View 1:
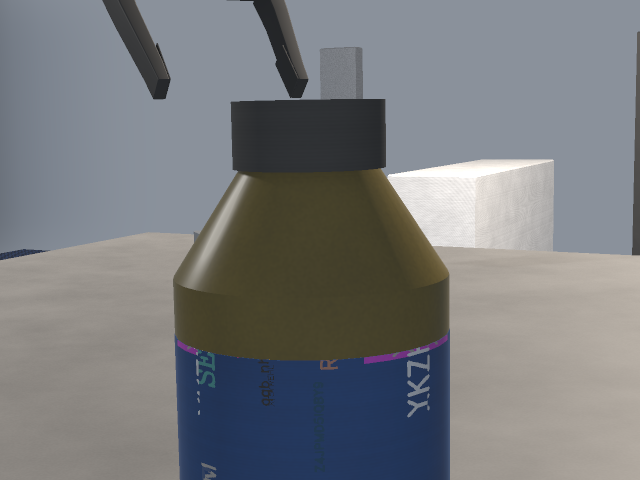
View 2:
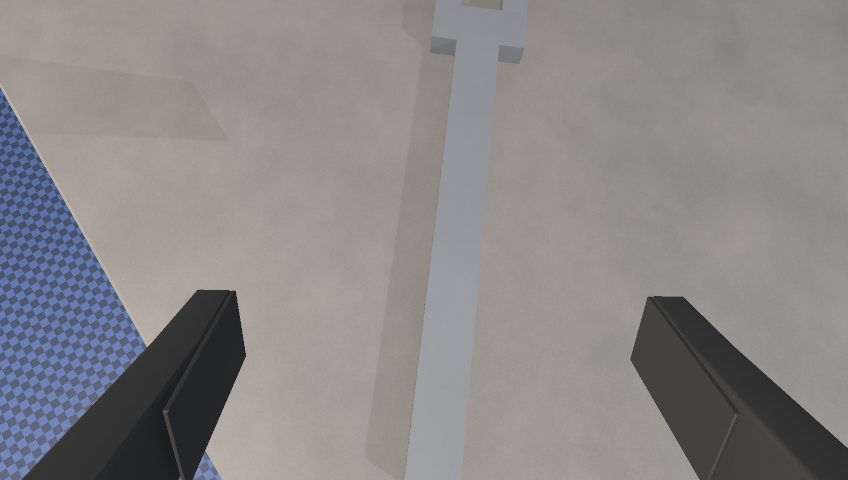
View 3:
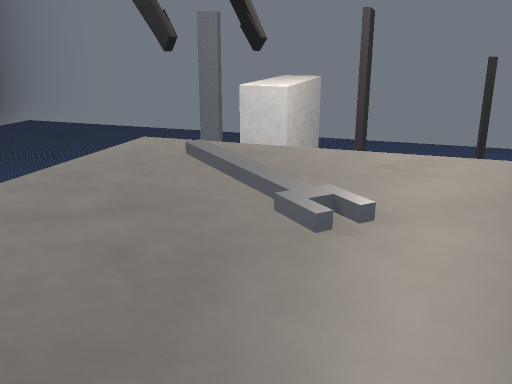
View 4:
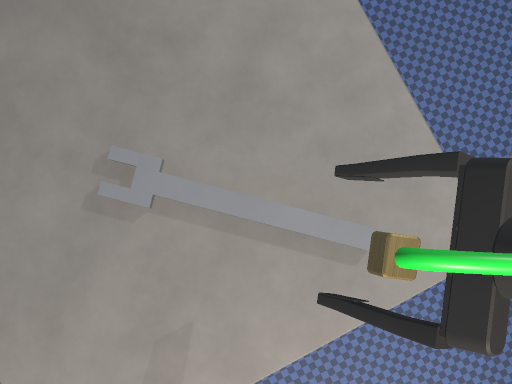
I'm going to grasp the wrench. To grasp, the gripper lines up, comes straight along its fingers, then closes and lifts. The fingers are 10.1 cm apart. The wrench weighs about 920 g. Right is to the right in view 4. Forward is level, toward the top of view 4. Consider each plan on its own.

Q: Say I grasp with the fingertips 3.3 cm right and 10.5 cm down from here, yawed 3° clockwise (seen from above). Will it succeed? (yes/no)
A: no

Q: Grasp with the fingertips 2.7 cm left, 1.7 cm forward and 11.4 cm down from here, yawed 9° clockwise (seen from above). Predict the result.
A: It swings in the fingers, since they grip too far from its center of mass.

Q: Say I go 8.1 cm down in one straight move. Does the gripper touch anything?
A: No.
